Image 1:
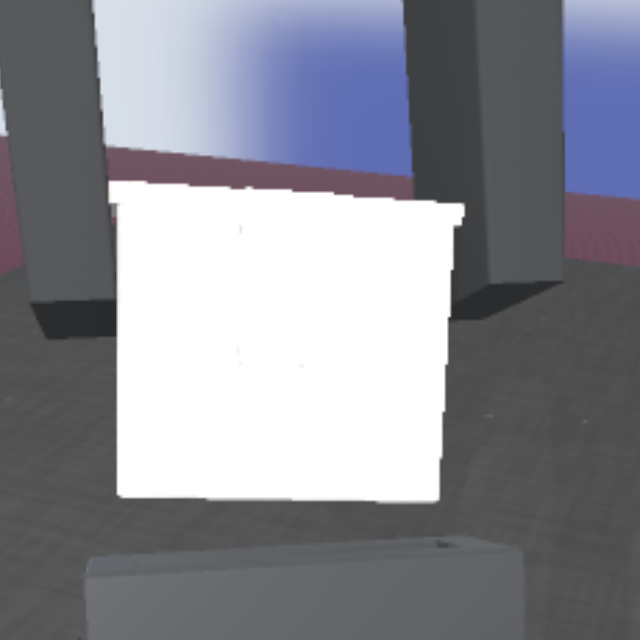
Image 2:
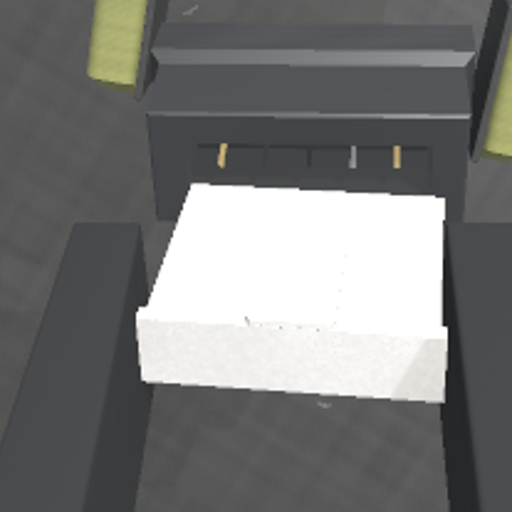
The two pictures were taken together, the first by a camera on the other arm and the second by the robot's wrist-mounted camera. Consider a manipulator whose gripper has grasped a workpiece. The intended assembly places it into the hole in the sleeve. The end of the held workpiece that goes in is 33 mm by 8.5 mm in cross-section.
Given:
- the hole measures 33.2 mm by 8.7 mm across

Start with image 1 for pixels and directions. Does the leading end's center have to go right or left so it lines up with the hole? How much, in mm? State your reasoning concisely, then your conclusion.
Leading end at (276, 495), hole at (295, 552)
Gap along the axis ≈ 5.8 mm
Pushed straight in, it lands at (278, 550)
Its miss has a component of 17.0 px left
Scale that way ≈ 9.51 px/mm
Offset = 17.0 / 9.51 = 1.8 mm
Final answer: 1.8 mm right
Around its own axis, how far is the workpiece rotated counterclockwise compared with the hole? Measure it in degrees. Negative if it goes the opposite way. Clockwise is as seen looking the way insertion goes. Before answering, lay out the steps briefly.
Across its leading end, its midline runs from (117, 493) to (426, 498)
Matched to the hole, that would run from (117, 493) to (426, 498)
So it's rolled about 0°
Final answer: 0
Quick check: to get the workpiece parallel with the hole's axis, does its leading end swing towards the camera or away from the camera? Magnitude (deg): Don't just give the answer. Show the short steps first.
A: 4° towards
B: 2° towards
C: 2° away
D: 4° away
If it were straight, the workpiece would be seen about 88° from end-on
It's seen about 84° from end-on
Its tail end leans 88 - 84 = 4° towards the camera, so its leading end points away from the camera
Final answer: A
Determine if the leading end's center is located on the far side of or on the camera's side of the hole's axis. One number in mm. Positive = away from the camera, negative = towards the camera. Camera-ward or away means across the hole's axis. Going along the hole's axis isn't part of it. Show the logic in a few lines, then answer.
Image 1: leading end at (276, 495), hole at (295, 552)
Image 2: leading end at (316, 217), hole at (308, 171)
Let g be the gap along the axis, d the offset away from image 1's camera, and s the offset to the right in image 1
s ≈ -1.8 mm
In image 1 it looks 6.1 mm out along the axis: 1.0 g + 0.09 d = 6.1
In image 2 it looks 5.9 mm out along the axis: 0.57 g + 0.82 d - 0.07 s = 5.9
Solving: g = 5.8 mm, d = 3.0 mm
Final answer: 3.0
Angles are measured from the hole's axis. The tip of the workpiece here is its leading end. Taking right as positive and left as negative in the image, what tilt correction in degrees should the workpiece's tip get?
4°
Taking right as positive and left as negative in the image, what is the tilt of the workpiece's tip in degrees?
-4°
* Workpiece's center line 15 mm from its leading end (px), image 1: (280, 350)
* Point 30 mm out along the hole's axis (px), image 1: (282, 254)
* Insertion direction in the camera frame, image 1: [0.04, 0.99, 0.12]
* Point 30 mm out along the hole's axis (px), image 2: (297, 321)
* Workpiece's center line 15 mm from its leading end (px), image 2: (304, 283)
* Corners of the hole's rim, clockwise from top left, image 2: (183, 143), (433, 146), (430, 199), (188, 196)
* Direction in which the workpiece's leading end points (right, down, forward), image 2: [0.11, -0.49, 0.86]
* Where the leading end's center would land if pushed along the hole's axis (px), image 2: (318, 191)
